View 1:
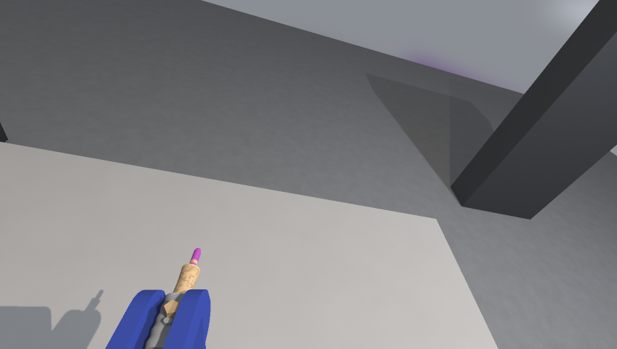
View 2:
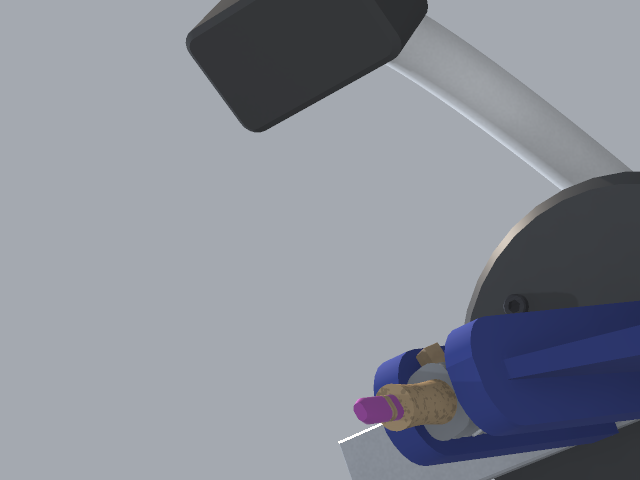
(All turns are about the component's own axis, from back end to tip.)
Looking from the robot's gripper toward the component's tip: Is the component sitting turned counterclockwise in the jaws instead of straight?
no
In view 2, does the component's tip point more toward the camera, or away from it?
toward
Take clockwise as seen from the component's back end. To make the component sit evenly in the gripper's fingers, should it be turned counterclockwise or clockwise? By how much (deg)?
13° counterclockwise
